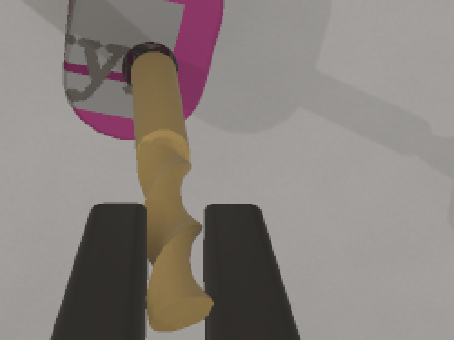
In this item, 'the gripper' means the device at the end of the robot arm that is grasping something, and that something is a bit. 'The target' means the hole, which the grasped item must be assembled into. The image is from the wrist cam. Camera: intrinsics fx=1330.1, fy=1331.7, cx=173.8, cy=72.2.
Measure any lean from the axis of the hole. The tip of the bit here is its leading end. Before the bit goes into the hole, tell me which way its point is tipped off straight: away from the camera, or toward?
Away
